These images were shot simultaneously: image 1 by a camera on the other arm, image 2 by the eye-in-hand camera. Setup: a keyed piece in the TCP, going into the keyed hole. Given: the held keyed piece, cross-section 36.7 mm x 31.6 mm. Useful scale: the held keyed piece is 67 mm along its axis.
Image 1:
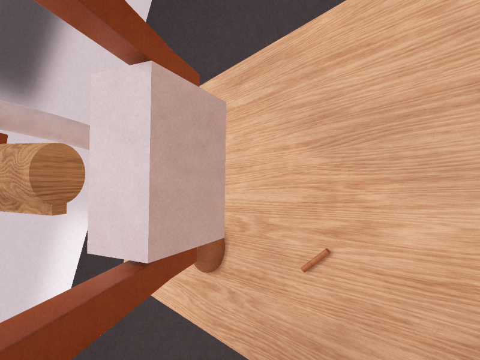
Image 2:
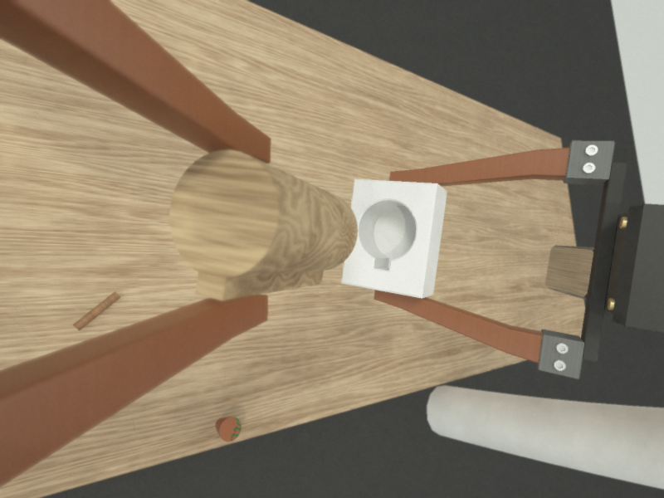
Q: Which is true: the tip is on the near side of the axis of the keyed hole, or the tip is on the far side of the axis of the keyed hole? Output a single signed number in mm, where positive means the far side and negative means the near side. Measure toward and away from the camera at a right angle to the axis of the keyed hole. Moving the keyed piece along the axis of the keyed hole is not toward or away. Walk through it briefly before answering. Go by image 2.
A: Image 2: tip at (320, 231), keyed hole at (385, 230)
Image 1: tip at (59, 173), keyed hole at (140, 159)
Let g be the gap along the axis, d the offset away from image 2's camera, and s the offset downward in image 2
s ≈ 5.3 mm
In image 2 it looks 25.6 mm out along the axis: 0.33 g + 0.94 d - 0.04 s = 25.6
In image 1 it looks 39.2 mm out along the axis: 0.72 g - 0.7 d + 0.05 s = 39.2
Solving: g = 60.2 mm, d = 6.3 mm
Answer: 6.3
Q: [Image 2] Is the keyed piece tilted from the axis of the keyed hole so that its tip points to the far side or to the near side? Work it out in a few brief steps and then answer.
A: Tip at (320, 231)
50 mm back along its center line: (256, 220)
If it were straight, that would be at (239, 221)
The difference has a component of 16.5 px to the near side
At about 2.76 px/mm, that's 16.5 / 2.76 = 6.0 mm
Its rear end leans asin(6.0 / 50) = 7° that way, so its tip points to the far side
Answer: Far side
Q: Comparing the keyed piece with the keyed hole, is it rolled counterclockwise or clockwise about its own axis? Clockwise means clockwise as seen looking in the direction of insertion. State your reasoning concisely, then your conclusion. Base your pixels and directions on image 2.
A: Across its tip, its midline runs from (313, 276) to (327, 186)
Matched to the keyed hole, that would run from (314, 276) to (326, 186)
So it's rolled about 2° clockwise
Answer: Clockwise
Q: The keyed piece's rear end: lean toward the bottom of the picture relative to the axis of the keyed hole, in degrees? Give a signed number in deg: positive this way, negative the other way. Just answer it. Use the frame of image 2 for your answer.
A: -1
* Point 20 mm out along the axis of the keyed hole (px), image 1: (105, 161)
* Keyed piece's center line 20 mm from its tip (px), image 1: (31, 173)
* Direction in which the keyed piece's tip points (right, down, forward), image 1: [0.95, 0.02, -0.32]
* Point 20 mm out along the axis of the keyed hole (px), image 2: (372, 227)
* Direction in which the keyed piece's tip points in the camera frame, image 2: [0.34, 0.02, 0.94]
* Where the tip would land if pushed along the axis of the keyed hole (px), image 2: (373, 238)
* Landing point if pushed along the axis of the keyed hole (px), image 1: (151, 173)
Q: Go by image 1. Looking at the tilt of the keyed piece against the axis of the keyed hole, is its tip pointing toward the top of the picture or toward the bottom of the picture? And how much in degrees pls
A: 1 degree down
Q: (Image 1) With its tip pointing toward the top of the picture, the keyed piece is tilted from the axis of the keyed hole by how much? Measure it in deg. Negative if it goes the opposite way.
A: -1
